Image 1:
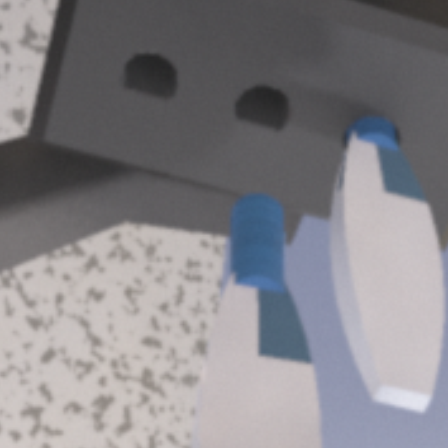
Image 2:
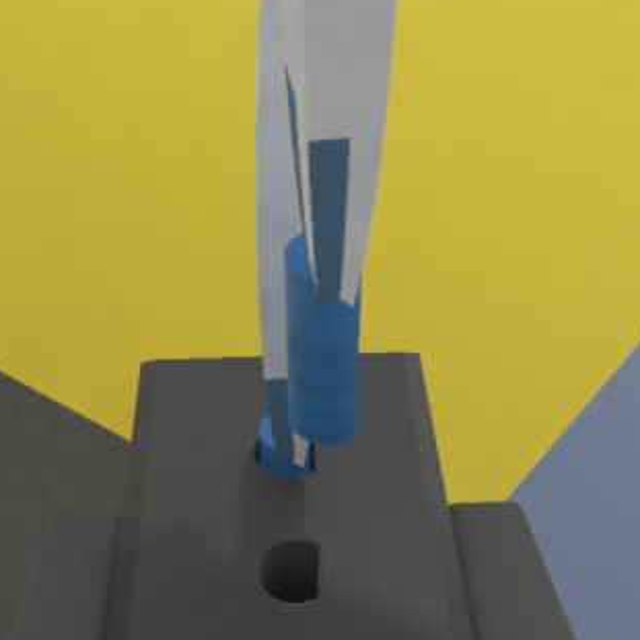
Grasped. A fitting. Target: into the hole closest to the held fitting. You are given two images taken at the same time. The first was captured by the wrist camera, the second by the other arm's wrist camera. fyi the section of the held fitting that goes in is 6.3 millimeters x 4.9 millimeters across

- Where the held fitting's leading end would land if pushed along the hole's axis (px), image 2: (326, 565)
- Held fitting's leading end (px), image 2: (328, 418)
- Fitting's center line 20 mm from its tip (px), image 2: (330, 200)
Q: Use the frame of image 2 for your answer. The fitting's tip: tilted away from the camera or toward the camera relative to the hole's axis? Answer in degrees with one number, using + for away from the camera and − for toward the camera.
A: 0
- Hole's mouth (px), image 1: (262, 110)
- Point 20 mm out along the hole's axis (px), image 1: (262, 200)
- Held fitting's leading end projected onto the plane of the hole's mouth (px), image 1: (258, 129)
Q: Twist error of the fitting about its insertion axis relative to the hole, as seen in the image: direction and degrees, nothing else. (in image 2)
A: counterclockwise 5°
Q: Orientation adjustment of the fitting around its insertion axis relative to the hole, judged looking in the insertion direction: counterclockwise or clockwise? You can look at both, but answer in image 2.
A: clockwise
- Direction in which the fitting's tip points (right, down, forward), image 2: [0.02, 0.74, 0.67]
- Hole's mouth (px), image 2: (295, 569)
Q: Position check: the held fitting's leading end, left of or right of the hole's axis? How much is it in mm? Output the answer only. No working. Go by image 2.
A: Right, 2.8 mm
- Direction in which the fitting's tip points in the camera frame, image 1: [0.00, -0.64, 0.77]
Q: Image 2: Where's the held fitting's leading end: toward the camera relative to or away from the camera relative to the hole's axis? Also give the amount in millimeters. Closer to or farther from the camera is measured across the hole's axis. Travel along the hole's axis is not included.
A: Away, 0.4 mm
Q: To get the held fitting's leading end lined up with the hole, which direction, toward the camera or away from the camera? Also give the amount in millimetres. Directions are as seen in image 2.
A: Toward, 0.4 mm
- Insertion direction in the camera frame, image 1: [0.00, -0.64, 0.77]
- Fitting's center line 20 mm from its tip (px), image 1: (256, 324)
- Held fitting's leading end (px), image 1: (257, 213)
